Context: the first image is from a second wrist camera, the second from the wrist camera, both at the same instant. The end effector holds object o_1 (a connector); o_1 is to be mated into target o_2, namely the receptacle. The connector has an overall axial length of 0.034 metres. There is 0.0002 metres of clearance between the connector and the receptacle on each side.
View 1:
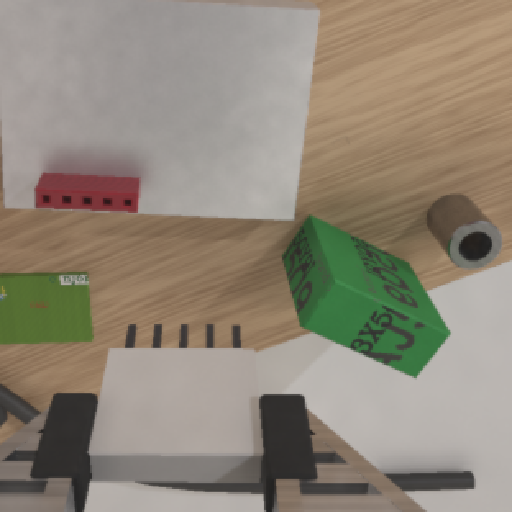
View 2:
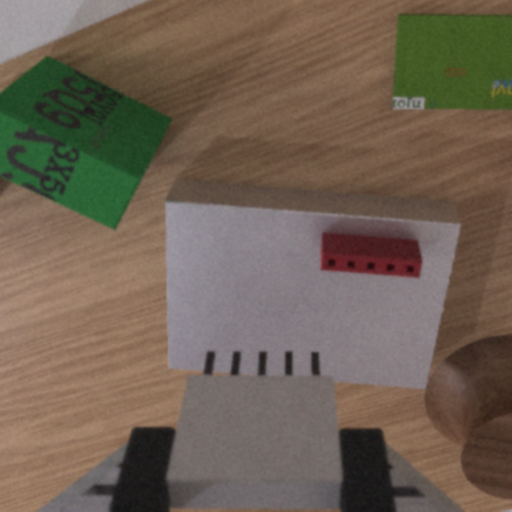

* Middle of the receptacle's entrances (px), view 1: (86,201)
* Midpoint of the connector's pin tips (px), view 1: (184,327)
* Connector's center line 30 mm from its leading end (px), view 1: (177,447)
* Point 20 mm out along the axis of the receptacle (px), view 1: (75,239)
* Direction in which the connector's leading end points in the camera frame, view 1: [0.00, -0.42, 0.91]
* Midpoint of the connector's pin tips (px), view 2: (263,354)
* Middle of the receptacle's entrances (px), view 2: (371,266)
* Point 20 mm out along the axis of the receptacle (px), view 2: (376,314)
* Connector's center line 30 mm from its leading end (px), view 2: (255,474)
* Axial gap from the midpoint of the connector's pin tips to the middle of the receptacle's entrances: 4.37 cm
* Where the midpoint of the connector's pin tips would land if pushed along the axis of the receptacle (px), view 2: (276,239)
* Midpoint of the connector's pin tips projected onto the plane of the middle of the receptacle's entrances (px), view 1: (184,226)
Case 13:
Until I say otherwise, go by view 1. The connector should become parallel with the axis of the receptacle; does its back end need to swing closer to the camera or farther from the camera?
Closer
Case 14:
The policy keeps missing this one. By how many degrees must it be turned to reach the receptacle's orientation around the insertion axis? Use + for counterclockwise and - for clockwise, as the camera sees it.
-4°
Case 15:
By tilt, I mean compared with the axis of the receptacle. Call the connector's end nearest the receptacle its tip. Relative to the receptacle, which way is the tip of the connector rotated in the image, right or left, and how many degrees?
Right, 2 degrees
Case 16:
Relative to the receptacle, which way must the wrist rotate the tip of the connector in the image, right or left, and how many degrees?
Left, 2 degrees
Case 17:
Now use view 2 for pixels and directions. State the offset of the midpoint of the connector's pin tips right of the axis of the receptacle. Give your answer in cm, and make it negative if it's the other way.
-2.41
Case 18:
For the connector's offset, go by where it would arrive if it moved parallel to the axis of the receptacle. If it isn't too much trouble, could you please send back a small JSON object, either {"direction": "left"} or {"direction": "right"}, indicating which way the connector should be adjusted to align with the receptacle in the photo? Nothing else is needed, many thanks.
{"direction": "right"}
